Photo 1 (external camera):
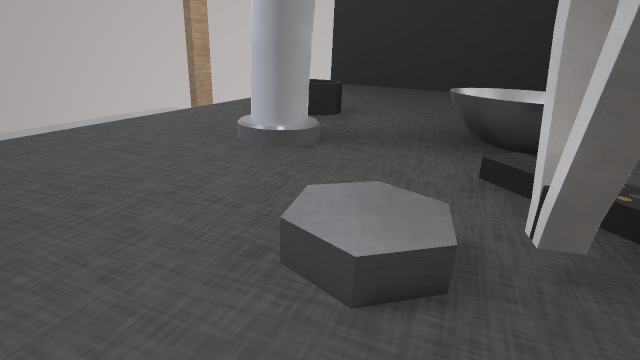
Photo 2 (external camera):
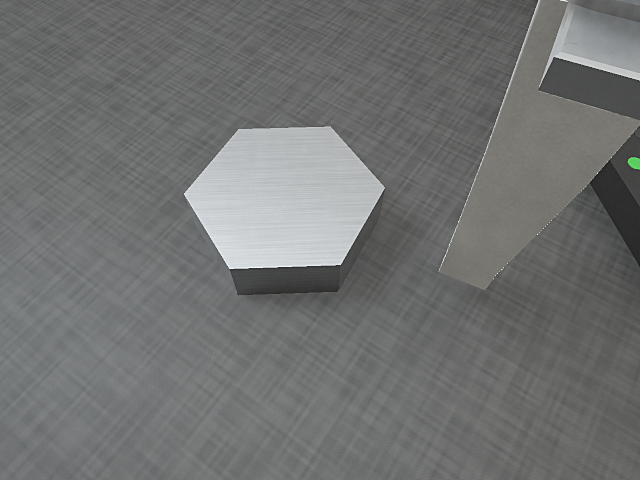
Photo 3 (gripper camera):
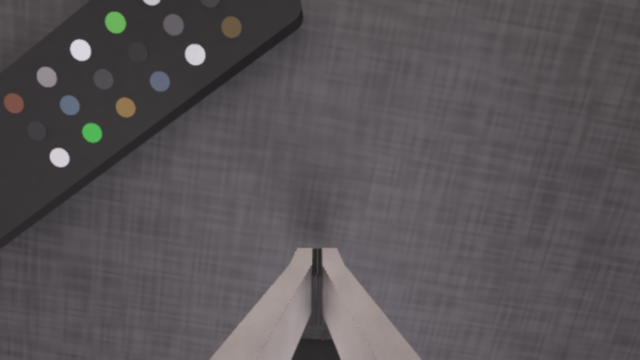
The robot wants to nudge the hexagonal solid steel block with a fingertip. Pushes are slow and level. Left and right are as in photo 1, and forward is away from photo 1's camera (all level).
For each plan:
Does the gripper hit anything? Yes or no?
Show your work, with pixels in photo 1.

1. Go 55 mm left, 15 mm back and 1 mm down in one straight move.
Path of the gripper's tip: [553, 242] to [438, 257]
Height above the table: 18 mm to 17 mm
After 39 mm, a finger hits the hexagonal solid steel block at [453, 228].
Answer: Yes
